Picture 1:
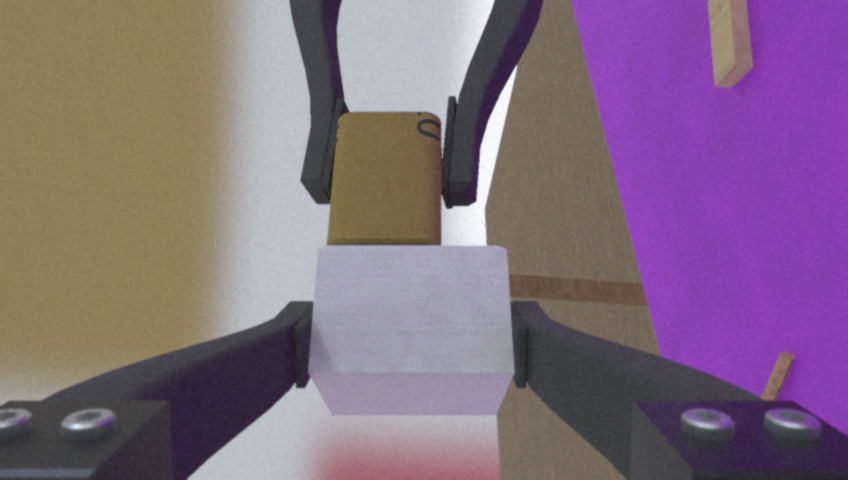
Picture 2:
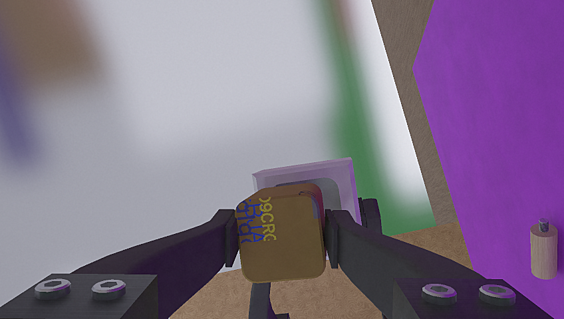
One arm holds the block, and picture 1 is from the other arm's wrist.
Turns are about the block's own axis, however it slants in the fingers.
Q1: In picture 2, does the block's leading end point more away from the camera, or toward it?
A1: away

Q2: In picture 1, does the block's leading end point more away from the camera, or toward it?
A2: toward

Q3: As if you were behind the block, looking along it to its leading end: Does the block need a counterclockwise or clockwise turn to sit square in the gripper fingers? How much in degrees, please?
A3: 7° clockwise
